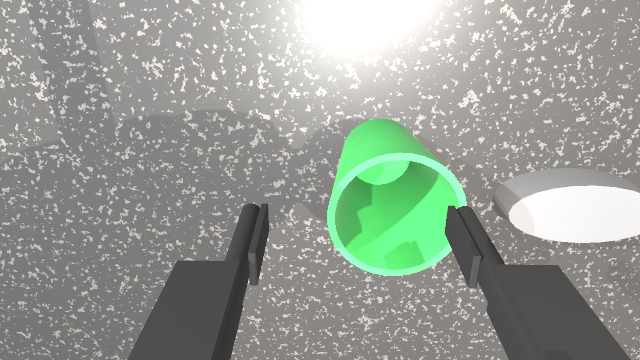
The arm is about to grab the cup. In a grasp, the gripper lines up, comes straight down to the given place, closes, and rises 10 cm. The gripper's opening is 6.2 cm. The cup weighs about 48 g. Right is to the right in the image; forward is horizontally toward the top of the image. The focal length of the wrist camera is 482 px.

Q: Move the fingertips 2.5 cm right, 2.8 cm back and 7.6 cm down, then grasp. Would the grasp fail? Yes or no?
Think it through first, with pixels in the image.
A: Open fingertips: [335, 194] and [455, 195]
Their height above the table: 5.5 cm
Way in: a finger hits the cup at [332, 229].
Answer: Yes
